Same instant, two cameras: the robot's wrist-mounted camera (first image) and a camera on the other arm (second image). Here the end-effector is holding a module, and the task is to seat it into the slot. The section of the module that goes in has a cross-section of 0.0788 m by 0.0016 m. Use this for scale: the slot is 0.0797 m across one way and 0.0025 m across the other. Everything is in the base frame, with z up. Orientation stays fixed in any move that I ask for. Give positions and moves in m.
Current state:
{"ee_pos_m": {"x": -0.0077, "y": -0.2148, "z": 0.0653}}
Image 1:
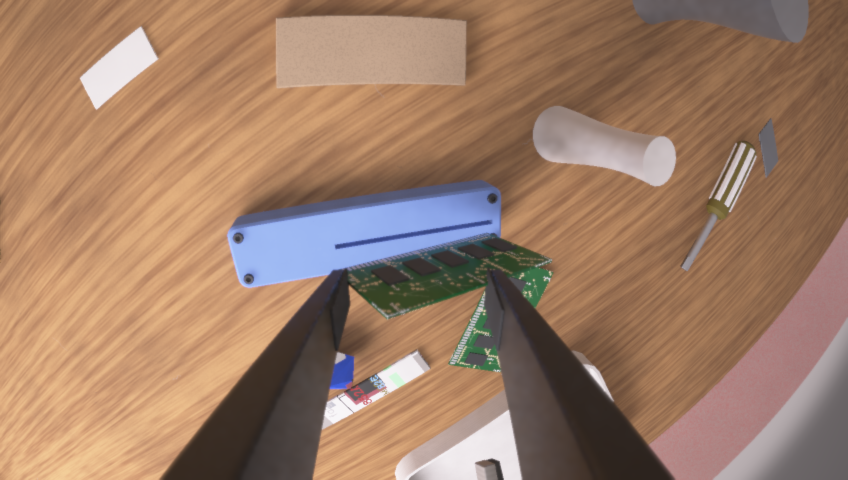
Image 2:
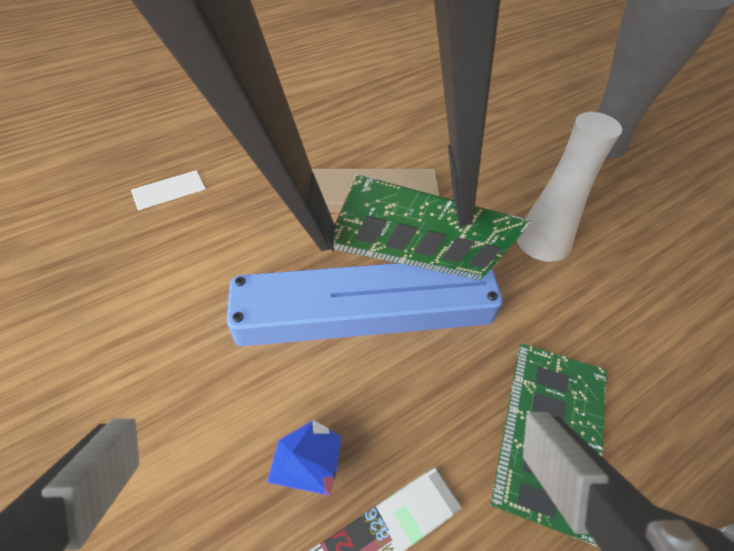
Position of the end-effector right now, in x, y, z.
{"x": -0.0077, "y": -0.2148, "z": 0.0653}

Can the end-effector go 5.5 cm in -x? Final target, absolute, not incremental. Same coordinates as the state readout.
{"x": -0.0627, "y": -0.2148, "z": 0.0653}
